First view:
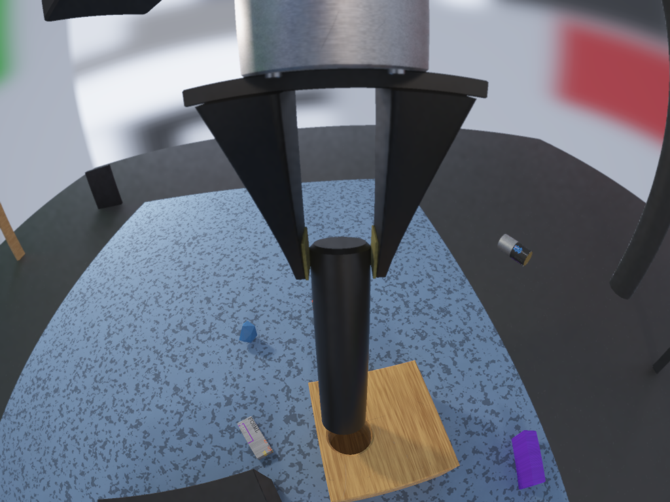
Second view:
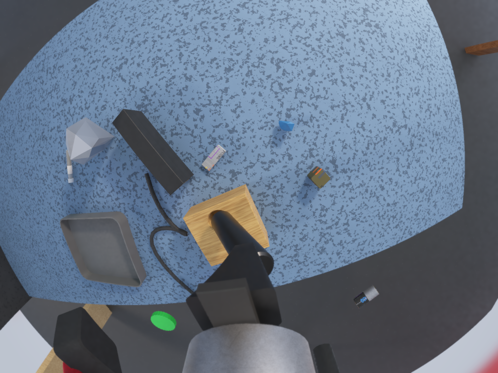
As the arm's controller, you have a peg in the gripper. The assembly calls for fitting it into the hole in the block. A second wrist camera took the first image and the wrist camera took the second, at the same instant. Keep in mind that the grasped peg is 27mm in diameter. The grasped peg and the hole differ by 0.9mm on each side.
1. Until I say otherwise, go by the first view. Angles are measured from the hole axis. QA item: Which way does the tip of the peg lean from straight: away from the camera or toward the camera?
The tip leans 21° toward the camera.

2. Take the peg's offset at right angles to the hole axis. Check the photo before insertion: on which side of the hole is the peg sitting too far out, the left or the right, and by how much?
The left, 4.2 mm

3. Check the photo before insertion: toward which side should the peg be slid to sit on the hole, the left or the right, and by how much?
The right, 4.2 mm

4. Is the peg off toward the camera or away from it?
away

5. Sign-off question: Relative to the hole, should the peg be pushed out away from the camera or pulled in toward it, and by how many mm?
In toward the camera, 5.9 mm
